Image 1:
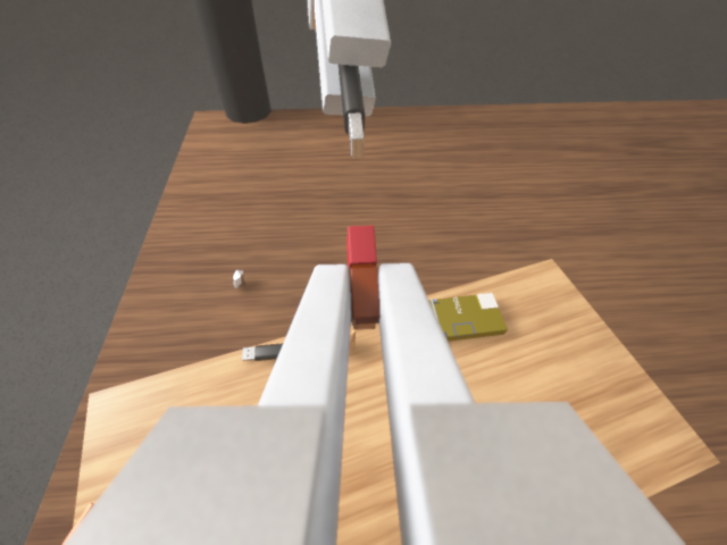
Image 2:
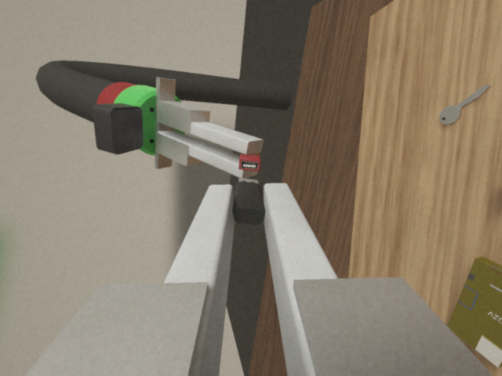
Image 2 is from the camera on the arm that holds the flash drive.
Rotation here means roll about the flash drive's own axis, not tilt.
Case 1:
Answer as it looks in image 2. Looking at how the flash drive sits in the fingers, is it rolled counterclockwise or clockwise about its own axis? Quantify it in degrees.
clockwise, 9.1°
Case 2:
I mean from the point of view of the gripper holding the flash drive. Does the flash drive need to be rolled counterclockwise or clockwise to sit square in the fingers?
counterclockwise
